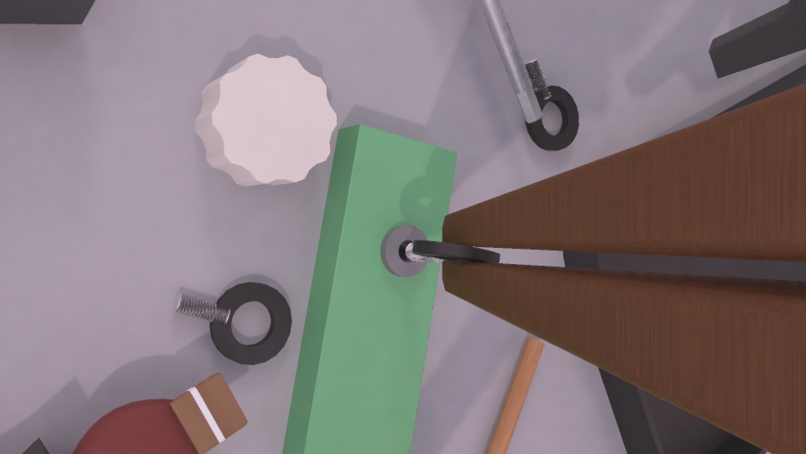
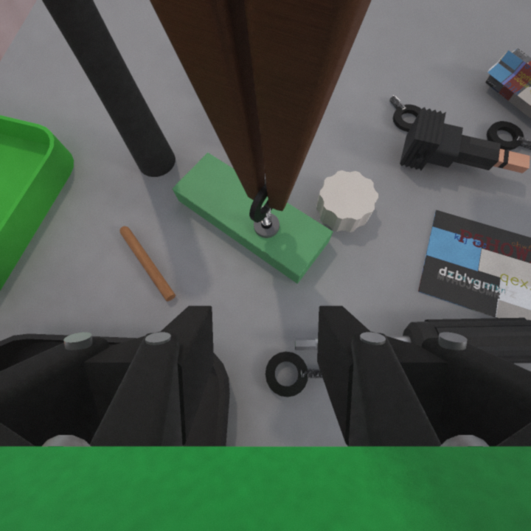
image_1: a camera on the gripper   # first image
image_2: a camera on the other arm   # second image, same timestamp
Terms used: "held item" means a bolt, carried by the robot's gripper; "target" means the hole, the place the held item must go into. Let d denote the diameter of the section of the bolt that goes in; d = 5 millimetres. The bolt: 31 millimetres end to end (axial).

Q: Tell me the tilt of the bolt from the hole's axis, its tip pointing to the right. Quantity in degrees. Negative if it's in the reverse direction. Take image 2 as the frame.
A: 0.0

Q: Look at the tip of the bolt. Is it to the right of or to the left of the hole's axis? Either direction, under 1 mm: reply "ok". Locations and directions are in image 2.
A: ok
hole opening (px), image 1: (408, 251)
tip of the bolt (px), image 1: (412, 251)
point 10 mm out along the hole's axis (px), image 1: (427, 252)
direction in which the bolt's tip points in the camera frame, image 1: [-0.51, 0.00, 0.86]
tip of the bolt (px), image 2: (266, 221)
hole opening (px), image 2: (266, 224)
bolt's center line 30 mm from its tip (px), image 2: (264, 189)
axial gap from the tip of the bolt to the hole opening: 2.5 mm
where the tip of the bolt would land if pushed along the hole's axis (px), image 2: (266, 224)
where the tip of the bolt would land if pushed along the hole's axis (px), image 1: (408, 251)

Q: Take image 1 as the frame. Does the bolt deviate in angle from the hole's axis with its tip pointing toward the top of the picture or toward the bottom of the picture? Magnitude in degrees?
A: 0.0 degrees
